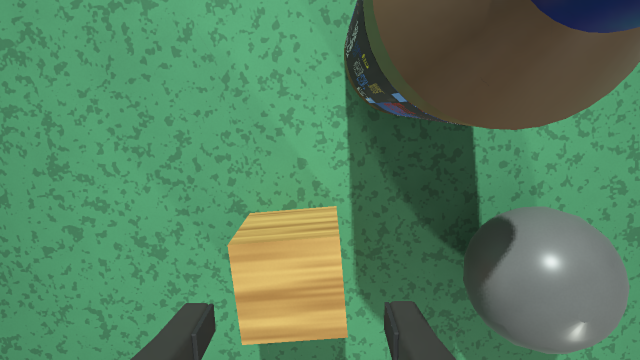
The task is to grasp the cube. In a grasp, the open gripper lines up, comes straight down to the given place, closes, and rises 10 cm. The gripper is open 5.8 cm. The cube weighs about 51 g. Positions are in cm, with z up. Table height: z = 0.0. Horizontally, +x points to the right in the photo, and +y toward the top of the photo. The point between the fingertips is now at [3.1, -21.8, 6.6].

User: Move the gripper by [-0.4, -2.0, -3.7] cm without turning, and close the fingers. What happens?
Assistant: It's held firmly, and lifts cleanly.
